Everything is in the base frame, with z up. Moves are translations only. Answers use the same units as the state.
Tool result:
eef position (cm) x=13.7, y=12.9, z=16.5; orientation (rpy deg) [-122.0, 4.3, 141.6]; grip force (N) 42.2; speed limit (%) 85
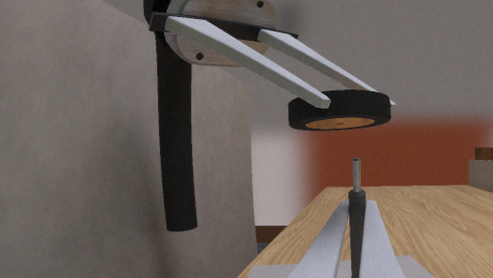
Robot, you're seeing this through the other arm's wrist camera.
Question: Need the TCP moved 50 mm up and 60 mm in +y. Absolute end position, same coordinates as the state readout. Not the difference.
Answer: x=13.7, y=18.9, z=21.5
